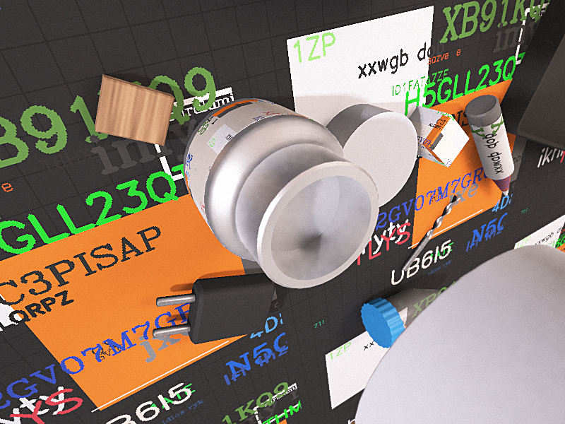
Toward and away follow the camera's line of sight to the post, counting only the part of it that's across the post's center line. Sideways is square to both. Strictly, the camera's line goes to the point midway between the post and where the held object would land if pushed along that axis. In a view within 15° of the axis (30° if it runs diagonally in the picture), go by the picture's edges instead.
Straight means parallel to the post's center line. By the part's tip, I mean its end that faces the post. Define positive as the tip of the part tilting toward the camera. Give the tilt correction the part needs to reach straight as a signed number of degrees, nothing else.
2
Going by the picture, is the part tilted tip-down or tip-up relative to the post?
tip-up
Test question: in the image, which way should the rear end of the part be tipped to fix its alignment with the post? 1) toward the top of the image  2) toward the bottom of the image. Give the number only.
1
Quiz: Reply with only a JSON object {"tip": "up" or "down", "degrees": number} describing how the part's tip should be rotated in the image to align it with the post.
{"tip": "down", "degrees": 2}
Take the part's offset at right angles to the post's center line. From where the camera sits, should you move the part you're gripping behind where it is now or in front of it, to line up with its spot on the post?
Behind
